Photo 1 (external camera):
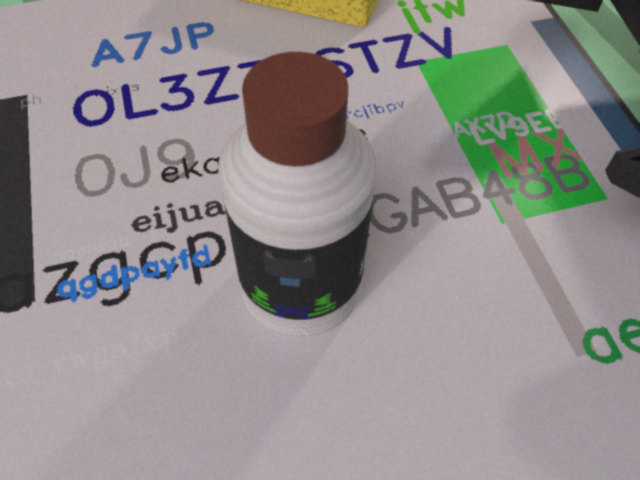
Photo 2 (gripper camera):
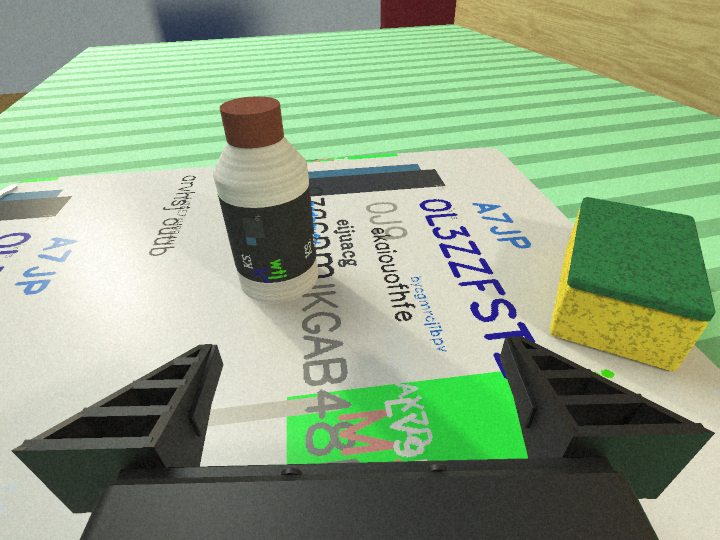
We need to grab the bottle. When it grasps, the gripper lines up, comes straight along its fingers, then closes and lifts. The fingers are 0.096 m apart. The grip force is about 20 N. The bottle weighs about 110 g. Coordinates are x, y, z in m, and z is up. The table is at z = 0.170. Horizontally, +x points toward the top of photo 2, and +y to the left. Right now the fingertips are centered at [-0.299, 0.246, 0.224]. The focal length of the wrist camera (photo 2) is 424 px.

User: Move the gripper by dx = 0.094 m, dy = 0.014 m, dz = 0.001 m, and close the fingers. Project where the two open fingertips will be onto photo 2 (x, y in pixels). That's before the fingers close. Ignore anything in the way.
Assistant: [240, 212] and [426, 208]

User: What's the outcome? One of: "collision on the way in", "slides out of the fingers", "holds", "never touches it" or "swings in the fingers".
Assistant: collision on the way in

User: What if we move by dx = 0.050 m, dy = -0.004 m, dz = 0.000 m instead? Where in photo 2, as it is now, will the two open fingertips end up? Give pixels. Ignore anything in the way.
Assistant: [260, 265] and [481, 260]

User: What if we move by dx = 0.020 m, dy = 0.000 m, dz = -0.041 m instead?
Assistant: [253, 381] and [472, 375]
